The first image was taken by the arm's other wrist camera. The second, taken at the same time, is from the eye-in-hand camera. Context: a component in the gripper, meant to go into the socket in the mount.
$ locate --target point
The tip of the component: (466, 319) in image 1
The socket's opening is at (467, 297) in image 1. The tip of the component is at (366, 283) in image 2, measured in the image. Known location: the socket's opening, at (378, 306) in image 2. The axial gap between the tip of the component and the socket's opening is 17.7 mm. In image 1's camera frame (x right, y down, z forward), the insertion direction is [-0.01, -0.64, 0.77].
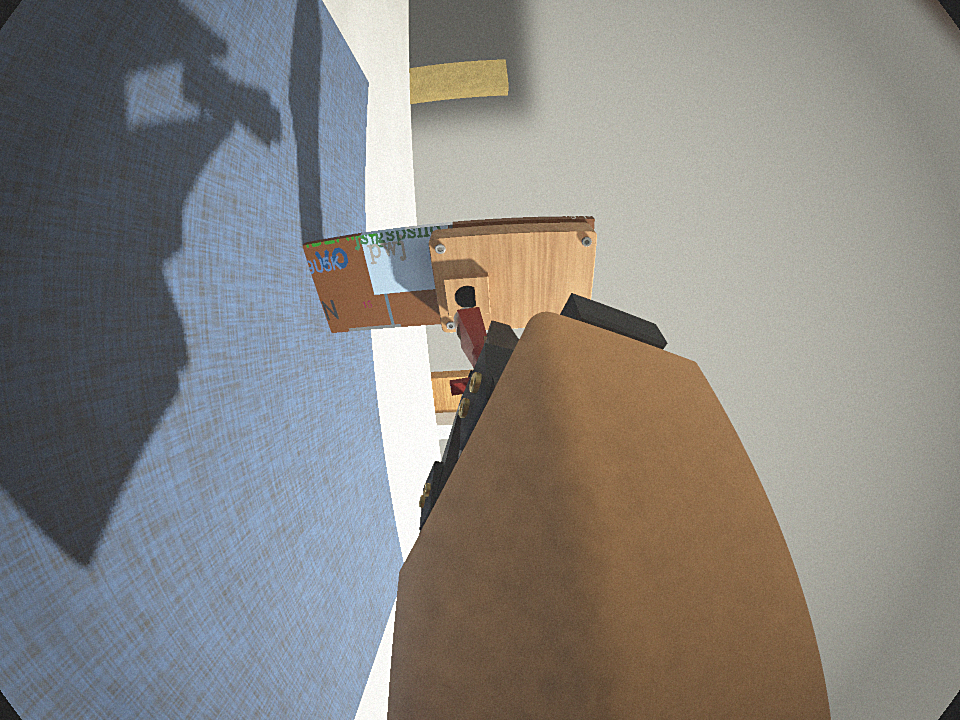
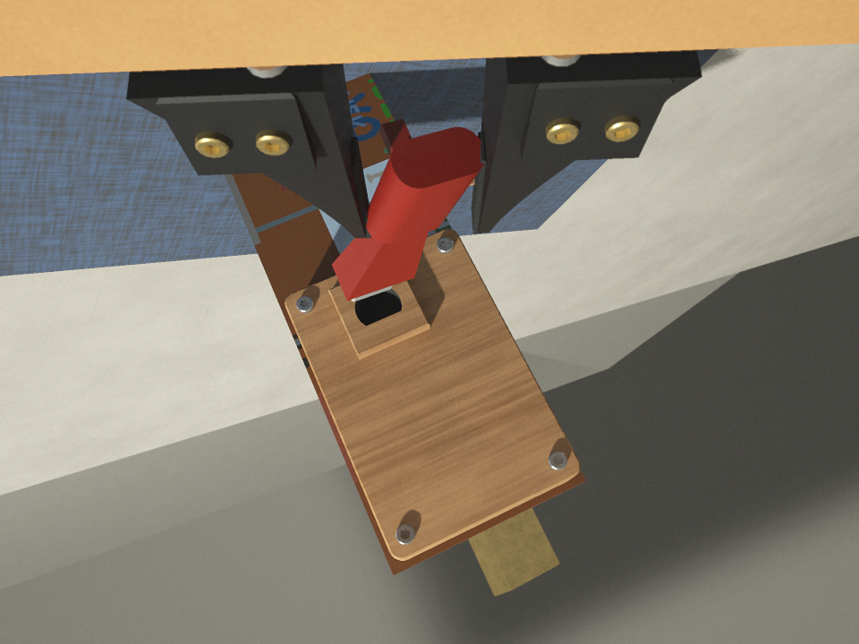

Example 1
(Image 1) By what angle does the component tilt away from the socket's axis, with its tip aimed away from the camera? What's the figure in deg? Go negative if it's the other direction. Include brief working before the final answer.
If it were straight, the component would be seen about 34° from end-on
It's seen about 22° from end-on
Its tail end leans 34 - 22 = 12° closer to the camera, so its tip points farther from the camera
Final answer: 12
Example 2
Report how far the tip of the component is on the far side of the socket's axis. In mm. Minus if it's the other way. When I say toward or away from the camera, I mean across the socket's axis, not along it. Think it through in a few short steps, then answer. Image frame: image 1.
Image 1: tip at (466, 319), socket at (467, 297)
Image 2: tip at (366, 283), socket at (378, 306)
Let g be the gap along the axis, d the offset away from image 1's camera, and s the offset to the right in image 1
s ≈ 0.0 mm
In image 1 it looks 10.4 mm out along the axis: 0.5 g + 0.86 d = 10.4
In image 2 it looks -1.7 mm across the axis (right is positive): -1.0 d + 0.09 s = -1.7
Solving: g = 17.9 mm, d = 1.7 mm
Final answer: 1.7
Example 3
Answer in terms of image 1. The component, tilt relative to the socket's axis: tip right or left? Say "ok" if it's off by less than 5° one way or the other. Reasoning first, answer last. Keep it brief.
Tip at (466, 319)
30 mm back along its center line: (478, 346)
If it were straight, that would be at (464, 361)
The difference has a component of 12.4 px right
At about 2.54 px/mm, that's 12.4 / 2.54 = 4.9 mm
Its tail end leans asin(4.9 / 30) = 9° that way, so its tip points left
Final answer: Left
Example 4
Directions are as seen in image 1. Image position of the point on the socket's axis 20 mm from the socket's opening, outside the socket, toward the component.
(466, 319)
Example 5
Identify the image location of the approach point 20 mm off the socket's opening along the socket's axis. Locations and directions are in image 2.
(372, 278)
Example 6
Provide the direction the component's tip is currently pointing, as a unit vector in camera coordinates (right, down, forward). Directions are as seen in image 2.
[-0.26, 0.24, 0.93]
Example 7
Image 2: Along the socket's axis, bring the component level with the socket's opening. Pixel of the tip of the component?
(372, 308)
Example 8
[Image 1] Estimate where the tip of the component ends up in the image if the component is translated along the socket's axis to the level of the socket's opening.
(467, 300)
